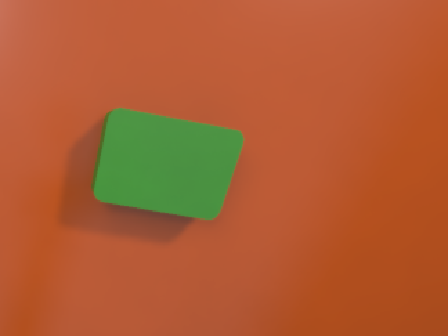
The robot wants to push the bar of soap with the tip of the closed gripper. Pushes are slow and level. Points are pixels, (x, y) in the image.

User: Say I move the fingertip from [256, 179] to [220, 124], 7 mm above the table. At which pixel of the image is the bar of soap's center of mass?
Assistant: [162, 165]

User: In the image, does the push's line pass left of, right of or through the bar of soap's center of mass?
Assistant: Right of it

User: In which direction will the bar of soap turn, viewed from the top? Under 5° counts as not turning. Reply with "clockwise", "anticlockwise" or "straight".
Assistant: anticlockwise
